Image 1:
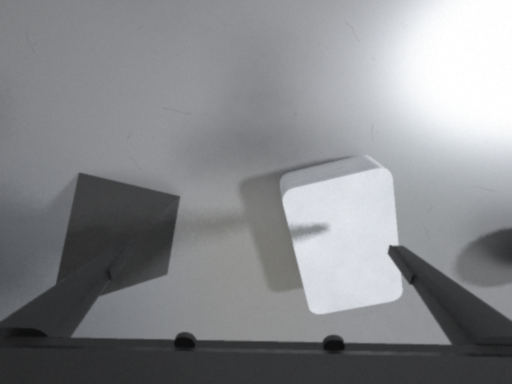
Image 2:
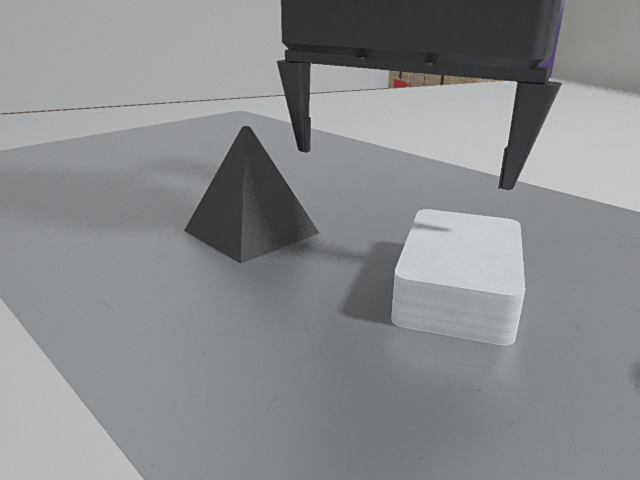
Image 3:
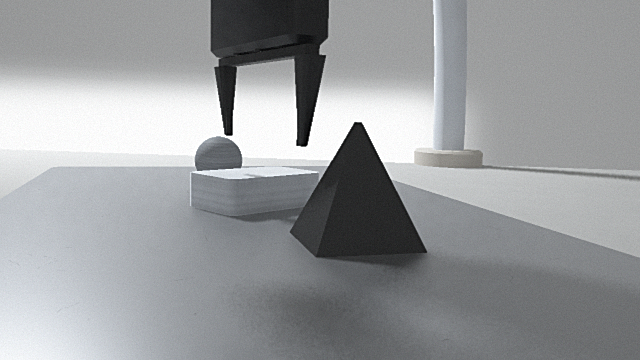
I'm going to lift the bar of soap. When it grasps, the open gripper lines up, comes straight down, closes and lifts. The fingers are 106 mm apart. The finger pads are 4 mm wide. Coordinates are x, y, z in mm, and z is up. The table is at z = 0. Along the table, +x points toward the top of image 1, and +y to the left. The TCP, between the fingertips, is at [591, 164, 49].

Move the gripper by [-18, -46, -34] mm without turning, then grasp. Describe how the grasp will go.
It's held firmly, and lifts cleanly.
